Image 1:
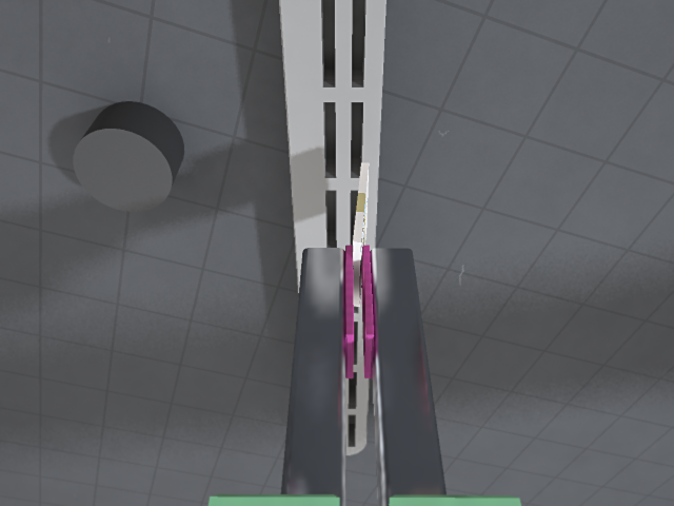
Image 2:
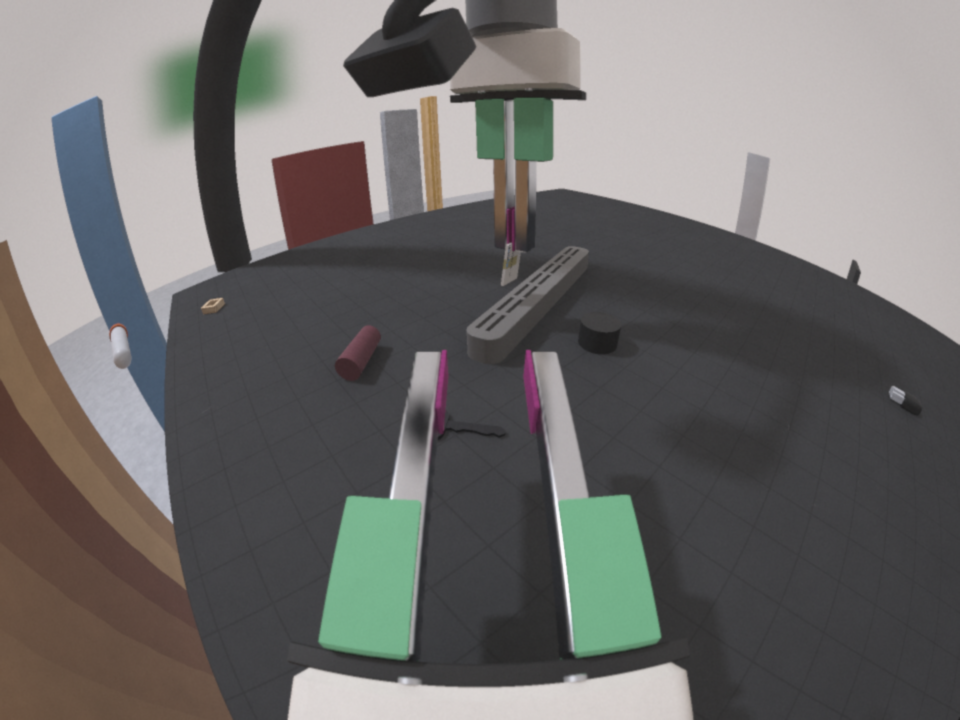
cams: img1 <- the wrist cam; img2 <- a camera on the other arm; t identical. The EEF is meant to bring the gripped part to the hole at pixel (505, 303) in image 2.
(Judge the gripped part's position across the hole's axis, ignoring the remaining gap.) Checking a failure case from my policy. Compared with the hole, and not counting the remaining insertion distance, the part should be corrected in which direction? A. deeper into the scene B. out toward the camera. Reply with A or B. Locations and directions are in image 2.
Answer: B
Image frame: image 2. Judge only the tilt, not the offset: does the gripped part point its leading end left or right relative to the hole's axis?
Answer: Left
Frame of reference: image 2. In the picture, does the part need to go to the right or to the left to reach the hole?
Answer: It needs to go to the left.
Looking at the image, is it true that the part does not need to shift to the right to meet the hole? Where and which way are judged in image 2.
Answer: Yes
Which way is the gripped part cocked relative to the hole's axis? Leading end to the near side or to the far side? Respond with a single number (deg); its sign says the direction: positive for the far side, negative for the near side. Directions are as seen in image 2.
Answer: -3
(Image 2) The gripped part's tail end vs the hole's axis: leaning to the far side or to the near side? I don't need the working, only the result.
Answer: Far side
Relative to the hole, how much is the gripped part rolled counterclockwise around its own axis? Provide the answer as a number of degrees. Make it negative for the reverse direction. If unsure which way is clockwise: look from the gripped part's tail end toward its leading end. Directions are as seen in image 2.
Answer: 0
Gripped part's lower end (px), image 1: (364, 195)
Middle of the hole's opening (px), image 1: (356, 141)
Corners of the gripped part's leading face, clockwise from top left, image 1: (361, 162), (368, 162), (366, 226), (360, 226)
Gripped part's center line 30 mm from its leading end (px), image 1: (357, 270)
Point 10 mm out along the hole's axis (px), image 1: (357, 159)
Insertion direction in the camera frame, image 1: [0.01, -0.64, 0.77]
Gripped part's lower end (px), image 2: (509, 281)
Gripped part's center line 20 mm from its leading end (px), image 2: (512, 257)
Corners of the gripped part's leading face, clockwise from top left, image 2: (500, 285), (514, 277), (516, 278), (503, 286)
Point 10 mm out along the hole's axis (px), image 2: (505, 291)
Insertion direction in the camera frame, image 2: [0.03, 0.82, 0.57]
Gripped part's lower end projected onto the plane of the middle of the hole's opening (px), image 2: (508, 298)
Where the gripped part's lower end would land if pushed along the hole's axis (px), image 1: (363, 170)
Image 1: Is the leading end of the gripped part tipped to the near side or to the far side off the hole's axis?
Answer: Near side
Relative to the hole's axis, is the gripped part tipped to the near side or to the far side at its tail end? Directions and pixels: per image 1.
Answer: Far side
